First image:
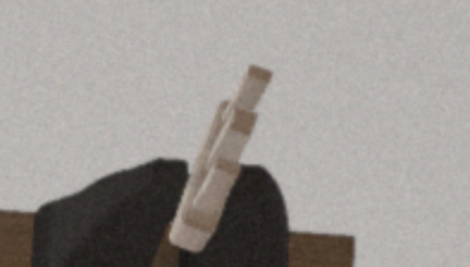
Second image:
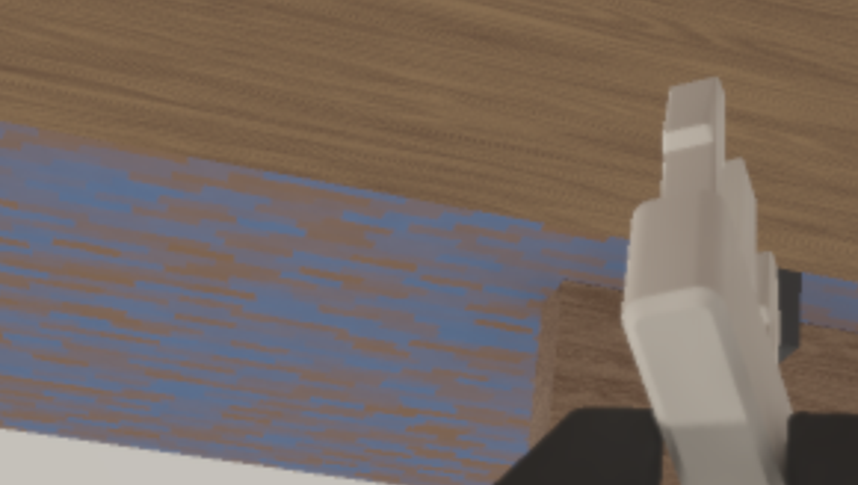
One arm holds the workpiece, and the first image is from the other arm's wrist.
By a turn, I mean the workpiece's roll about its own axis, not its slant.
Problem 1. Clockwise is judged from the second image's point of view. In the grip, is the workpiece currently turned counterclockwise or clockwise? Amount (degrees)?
Counterclockwise, 15.8 degrees

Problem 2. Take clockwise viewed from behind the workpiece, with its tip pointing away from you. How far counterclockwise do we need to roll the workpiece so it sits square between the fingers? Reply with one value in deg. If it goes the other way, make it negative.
-15.8

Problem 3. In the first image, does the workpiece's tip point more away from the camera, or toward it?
Toward

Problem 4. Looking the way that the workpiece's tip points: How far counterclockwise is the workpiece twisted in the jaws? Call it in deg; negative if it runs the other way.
15.8

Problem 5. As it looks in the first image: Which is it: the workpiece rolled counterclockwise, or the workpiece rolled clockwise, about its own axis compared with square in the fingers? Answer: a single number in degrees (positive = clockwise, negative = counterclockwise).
15.8
